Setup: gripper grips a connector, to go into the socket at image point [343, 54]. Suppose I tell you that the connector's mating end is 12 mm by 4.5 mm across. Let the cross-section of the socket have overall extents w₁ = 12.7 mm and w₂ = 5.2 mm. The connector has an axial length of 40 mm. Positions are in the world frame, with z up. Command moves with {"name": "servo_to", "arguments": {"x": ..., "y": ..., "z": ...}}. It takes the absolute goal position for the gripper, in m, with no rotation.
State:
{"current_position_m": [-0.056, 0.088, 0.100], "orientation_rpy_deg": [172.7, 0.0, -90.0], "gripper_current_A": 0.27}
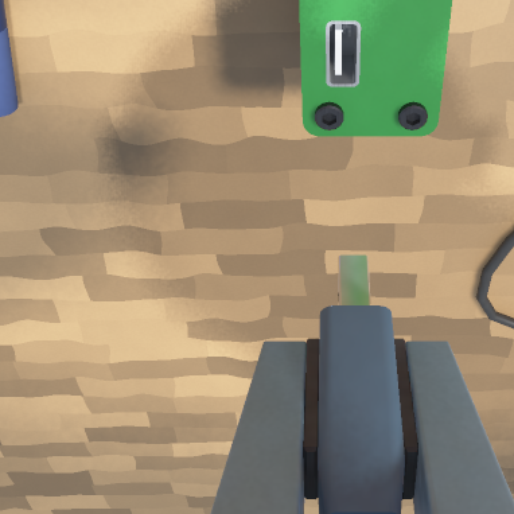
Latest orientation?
[172.7, 0.0, -90.0]
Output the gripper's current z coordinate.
0.100
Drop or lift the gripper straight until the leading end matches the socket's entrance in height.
{"name": "servo_to", "arguments": {"x": -0.056, "y": 0.088, "z": 0.056}}
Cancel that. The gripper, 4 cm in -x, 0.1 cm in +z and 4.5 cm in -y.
{"name": "servo_to", "arguments": {"x": -0.096, "y": 0.043, "z": 0.101}}
